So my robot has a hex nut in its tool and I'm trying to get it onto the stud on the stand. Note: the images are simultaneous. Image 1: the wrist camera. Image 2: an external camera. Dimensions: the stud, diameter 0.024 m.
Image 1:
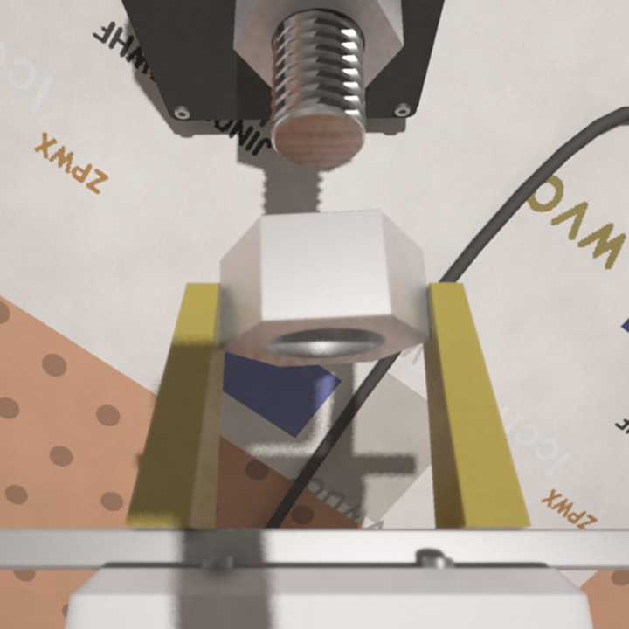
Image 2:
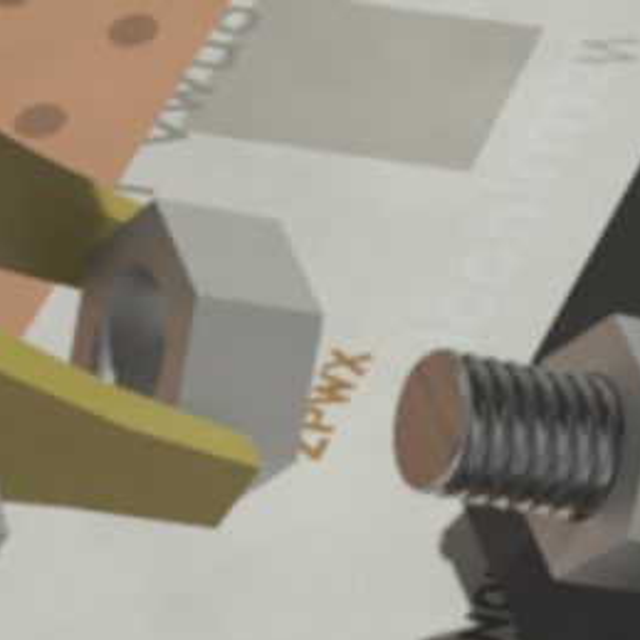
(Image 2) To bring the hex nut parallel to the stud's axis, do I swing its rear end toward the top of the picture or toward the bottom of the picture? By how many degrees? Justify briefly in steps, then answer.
Leading end at (253,365)
20 mm back along its center line: (130,347)
If it were straight, that would be at (128,343)
The difference has a component of 3.8 px toward the bottom of the picture
At about 6.84 px/mm, that's 3.8 / 6.84 = 0.6 mm
Its rear end leans asin(0.6 / 20) = 2° that way, so its leading end points toward the top of the picture
Answer: 2 degrees up
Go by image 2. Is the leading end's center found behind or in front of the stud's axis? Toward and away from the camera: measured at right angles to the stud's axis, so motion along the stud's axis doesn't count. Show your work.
Image 2: leading end at (253,365), stud at (426,420)
Image 1: leading end at (321,254), stud at (318,142)
Let g be the gap along the axis, d the offset away from image 2's camera, and s the offset downward in image 2
s ≈ -3.7 mm
In image 2 it looks 26.6 mm out along the axis: 0.88 g + 0.47 d = 26.6
In image 1 it looks 0.5 mm across the axis (right is positive): -0.8 d + 0.6 s = 0.5
Solving: g = 32.0 mm, d = -3.4 mm
Answer: In front
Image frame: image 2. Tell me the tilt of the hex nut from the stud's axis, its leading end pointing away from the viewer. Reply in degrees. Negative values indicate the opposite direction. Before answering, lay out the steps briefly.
If it were straight, the hex nut would be seen about 65° from end-on
It's seen about 63° from end-on
Its rear end leans 65 - 63 = 2° toward the viewer, so its leading end points away from the viewer
Answer: 2
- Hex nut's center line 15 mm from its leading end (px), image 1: (324,319)
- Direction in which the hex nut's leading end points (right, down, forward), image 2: [0.77, 0.07, 0.63]
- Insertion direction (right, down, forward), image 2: [0.79, 0.10, 0.61]
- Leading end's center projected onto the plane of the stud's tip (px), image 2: (440,398)
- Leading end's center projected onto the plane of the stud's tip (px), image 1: (320,129)
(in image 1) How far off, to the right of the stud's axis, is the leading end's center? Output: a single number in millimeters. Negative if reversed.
0.5
